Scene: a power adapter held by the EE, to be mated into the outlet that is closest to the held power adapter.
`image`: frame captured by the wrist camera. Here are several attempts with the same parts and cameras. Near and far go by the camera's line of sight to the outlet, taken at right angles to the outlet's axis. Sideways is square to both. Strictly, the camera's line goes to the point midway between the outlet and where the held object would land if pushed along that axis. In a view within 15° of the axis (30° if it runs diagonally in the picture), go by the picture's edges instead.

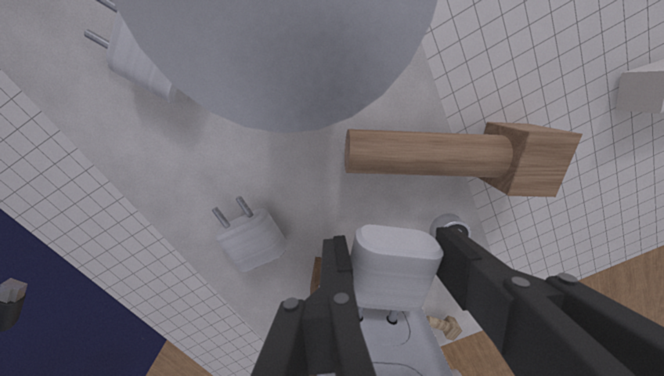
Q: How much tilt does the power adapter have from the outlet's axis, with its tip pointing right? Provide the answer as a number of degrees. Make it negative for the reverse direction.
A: 0.0

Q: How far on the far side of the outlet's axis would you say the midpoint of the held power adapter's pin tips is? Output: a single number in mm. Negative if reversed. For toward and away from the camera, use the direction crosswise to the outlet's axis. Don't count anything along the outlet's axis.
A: 0.2

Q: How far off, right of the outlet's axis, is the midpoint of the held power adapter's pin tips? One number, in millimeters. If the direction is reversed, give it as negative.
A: -0.1

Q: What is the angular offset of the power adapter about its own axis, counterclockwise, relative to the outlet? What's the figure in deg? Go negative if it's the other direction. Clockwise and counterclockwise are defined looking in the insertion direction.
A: 0.0

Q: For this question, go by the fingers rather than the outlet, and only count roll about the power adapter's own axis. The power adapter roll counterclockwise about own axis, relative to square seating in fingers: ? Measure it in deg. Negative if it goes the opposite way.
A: -0.7

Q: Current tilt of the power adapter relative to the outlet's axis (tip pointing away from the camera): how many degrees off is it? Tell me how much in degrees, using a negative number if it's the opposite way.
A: 0.1
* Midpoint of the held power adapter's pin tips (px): (374, 317)
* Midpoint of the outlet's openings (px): (374, 318)
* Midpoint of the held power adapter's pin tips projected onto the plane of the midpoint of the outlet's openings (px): (374, 318)

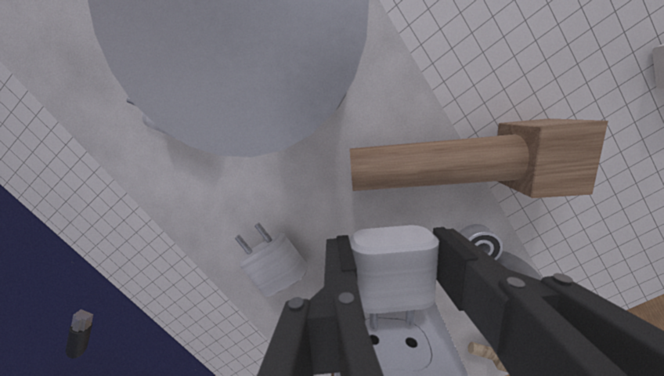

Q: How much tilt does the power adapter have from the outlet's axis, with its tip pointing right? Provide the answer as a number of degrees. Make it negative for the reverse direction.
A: 4.7

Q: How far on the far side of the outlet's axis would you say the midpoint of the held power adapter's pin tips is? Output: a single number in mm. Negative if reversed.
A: 5.9

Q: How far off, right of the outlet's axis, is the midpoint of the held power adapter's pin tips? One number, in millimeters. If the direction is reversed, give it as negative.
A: -1.1

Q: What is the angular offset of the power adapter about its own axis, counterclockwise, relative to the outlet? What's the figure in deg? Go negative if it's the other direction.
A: 7.1

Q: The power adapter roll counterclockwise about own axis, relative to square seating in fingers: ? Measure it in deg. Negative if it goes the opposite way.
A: 0.0
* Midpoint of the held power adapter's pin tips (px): (391, 324)
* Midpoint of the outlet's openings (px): (392, 341)
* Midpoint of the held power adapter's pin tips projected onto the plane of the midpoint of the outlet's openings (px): (391, 331)

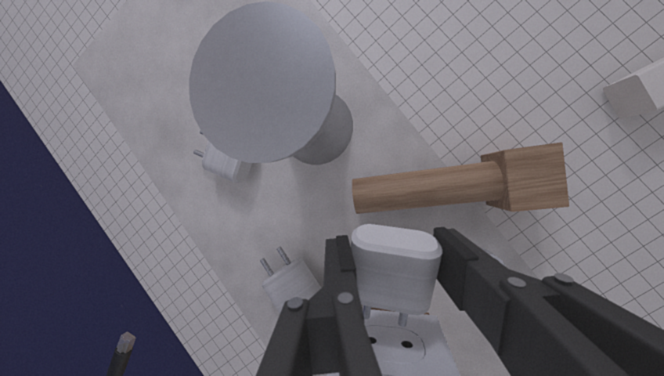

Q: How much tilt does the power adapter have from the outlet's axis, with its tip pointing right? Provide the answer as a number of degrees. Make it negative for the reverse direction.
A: -6.5

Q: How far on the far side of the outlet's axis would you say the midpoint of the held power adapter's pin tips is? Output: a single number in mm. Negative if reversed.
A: -2.4

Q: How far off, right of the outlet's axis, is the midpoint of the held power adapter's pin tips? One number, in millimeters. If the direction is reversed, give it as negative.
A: -2.7

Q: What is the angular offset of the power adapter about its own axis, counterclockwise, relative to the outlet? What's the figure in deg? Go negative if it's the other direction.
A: -1.0

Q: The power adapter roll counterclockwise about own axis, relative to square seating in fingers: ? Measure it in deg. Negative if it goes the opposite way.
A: -16.1

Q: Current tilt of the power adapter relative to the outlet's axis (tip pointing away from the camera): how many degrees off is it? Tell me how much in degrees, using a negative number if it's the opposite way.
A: 17.4
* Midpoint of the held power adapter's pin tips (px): (383, 320)
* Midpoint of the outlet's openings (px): (388, 342)
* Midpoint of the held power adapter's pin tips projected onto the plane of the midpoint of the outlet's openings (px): (383, 344)

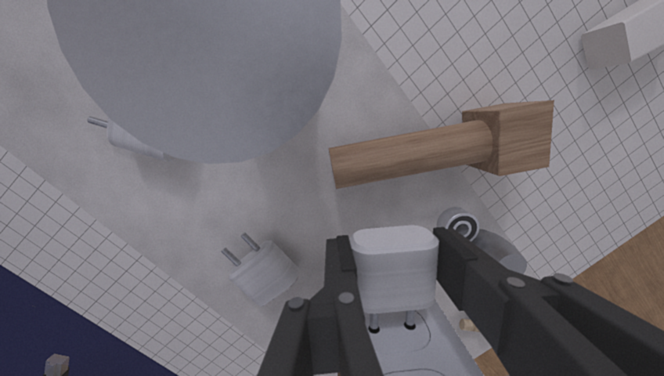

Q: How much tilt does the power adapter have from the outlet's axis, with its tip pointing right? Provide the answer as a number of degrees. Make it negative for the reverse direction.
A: 0.0

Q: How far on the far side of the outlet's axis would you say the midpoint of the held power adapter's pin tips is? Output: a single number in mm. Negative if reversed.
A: 0.0

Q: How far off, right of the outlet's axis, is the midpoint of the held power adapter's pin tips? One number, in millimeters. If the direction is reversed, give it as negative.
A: 0.0

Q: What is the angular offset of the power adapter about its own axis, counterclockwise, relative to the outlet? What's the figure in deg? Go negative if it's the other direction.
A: 0.0

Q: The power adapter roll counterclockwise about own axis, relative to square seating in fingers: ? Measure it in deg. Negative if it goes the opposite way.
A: 0.0

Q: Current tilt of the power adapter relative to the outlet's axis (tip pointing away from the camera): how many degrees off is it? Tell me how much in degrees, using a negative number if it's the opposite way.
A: 0.0
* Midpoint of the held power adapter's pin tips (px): (391, 324)
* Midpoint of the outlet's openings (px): (391, 327)
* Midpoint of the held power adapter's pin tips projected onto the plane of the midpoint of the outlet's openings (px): (391, 327)

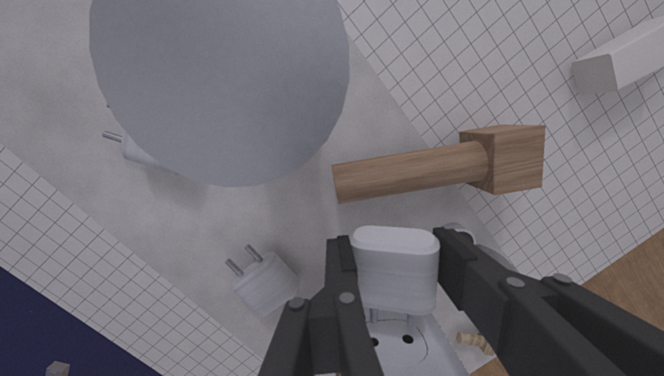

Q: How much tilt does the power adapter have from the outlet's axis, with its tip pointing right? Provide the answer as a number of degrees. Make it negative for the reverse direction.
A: 0.6

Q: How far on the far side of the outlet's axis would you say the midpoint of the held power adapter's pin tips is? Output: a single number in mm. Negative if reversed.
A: -1.8

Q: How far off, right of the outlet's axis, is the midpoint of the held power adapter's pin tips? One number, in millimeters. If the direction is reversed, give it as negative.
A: 0.5

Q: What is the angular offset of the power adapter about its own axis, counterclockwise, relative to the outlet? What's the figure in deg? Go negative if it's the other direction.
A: -19.9

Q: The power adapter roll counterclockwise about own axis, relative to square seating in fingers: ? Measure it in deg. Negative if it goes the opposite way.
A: -19.9

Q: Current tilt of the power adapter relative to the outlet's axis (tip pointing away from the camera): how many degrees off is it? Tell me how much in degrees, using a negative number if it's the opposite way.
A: 1.9
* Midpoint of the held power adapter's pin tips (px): (391, 324)
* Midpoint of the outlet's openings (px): (390, 340)
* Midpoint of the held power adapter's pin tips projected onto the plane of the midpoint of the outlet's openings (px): (391, 343)

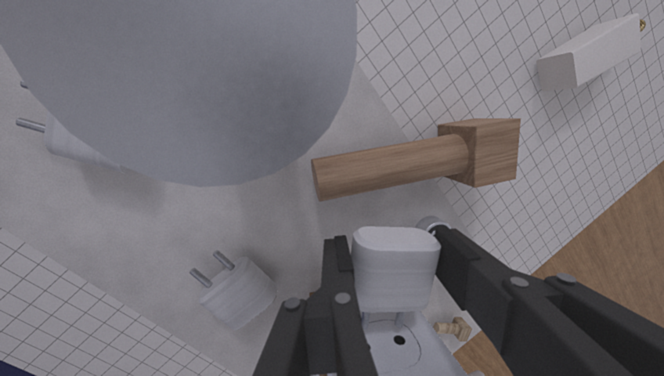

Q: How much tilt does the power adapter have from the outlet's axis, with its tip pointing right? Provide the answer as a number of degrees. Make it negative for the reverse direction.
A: -6.5

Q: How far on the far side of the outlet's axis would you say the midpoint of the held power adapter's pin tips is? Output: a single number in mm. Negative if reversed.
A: 2.9

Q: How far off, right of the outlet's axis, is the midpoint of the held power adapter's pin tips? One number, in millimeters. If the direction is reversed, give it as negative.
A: -0.8

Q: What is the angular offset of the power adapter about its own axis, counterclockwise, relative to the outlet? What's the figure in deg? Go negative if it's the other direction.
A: -3.1

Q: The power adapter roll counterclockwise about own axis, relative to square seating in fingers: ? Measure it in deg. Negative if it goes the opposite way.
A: 5.5

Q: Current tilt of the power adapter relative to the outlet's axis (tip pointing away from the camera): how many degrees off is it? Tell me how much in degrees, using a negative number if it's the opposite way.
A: -3.0
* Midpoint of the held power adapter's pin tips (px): (381, 326)
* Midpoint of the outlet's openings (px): (382, 343)
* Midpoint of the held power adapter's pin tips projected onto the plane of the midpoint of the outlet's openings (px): (380, 338)

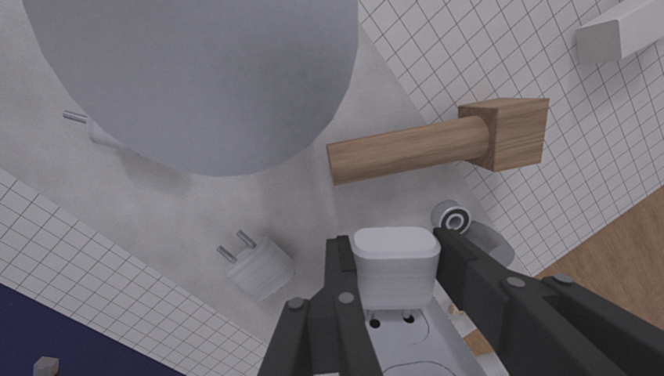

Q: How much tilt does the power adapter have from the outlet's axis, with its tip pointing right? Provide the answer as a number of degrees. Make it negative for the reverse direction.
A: -1.7

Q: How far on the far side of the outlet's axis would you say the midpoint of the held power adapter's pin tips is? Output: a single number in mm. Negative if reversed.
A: 1.1

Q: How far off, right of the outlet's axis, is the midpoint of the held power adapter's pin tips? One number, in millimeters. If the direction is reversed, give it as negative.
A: -2.1

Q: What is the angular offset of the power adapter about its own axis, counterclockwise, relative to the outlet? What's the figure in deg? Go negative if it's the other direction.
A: -7.6

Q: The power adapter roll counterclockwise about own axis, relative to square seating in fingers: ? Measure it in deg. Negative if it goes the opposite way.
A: -4.5

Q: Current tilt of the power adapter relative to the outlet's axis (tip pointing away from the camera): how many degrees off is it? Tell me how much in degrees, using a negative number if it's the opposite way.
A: 4.6
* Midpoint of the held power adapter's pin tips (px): (388, 315)
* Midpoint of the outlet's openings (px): (391, 321)
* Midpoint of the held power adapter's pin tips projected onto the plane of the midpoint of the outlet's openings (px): (387, 318)

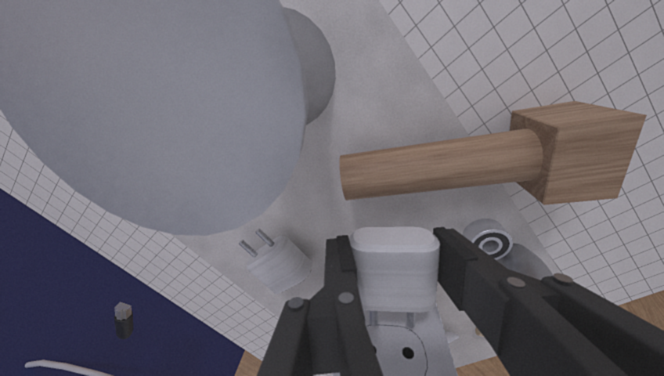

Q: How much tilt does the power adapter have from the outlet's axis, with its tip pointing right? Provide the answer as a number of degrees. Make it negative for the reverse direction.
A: 1.9

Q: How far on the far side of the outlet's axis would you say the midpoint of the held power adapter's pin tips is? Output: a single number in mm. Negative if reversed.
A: 6.9

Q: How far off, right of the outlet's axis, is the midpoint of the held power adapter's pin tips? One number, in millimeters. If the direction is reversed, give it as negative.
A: 0.7

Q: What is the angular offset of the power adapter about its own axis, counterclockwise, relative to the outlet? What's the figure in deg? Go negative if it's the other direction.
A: 0.3

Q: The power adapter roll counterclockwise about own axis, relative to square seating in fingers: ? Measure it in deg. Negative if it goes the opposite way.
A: -10.1

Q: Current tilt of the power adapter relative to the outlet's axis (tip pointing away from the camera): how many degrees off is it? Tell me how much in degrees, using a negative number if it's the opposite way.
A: -10.1
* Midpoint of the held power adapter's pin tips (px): (391, 324)
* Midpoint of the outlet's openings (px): (389, 351)
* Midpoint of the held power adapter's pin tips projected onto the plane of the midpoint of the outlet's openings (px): (391, 338)
